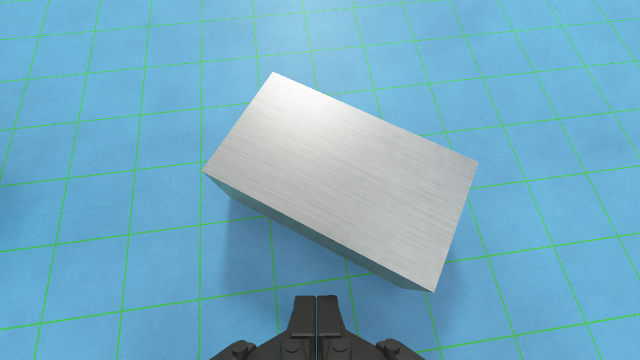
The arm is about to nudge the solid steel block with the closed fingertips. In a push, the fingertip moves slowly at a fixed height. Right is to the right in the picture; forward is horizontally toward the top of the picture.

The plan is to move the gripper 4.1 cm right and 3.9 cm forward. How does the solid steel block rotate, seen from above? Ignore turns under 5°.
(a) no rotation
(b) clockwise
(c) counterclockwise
c

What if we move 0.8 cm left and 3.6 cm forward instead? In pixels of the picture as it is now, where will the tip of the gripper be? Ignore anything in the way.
(297, 218)

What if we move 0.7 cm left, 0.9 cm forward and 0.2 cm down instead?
(298, 284)

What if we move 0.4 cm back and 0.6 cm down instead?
(316, 319)

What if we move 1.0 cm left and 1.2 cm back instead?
(289, 343)
